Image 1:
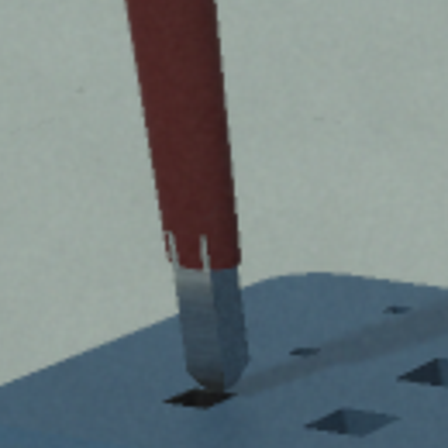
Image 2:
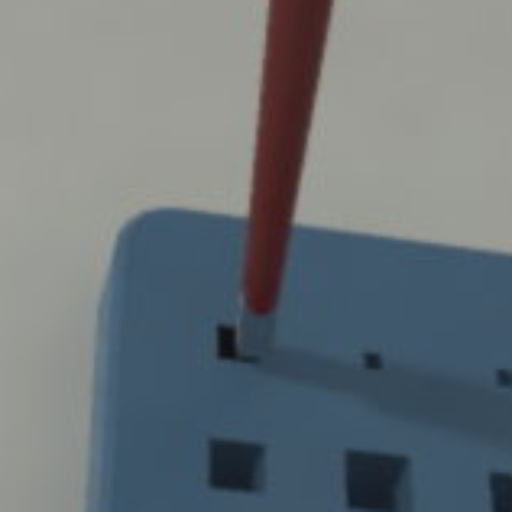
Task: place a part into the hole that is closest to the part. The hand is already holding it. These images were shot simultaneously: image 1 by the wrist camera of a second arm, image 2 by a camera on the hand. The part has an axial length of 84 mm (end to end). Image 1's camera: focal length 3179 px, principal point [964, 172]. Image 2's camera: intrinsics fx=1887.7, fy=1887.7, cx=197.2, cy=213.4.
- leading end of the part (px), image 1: [221, 386]
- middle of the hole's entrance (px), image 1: [200, 398]
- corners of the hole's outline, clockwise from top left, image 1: [163, 401], [194, 388], [236, 394], [205, 408]
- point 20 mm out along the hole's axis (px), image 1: [189, 162]
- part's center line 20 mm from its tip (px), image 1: [191, 161]
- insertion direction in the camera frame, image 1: [-0.01, 0.97, 0.23]
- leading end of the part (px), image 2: [252, 350]
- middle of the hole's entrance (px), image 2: [237, 343]
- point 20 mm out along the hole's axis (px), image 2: [281, 232]
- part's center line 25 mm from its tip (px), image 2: [272, 205]
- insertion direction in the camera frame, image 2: [-0.20, 0.60, 0.78]
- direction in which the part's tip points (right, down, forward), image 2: [-0.05, 0.61, 0.79]
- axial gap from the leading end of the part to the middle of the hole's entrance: 0.8 mm
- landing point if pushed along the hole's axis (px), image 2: [250, 354]
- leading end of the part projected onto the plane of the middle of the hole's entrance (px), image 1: [221, 395]

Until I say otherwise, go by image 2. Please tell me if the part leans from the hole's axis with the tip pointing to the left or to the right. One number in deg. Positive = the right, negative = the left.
8

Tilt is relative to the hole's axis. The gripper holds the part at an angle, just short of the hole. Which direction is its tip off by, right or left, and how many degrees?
Right, 8 degrees

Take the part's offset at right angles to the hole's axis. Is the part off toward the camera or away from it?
toward

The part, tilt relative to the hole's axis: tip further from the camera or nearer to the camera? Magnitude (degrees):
3 deg further
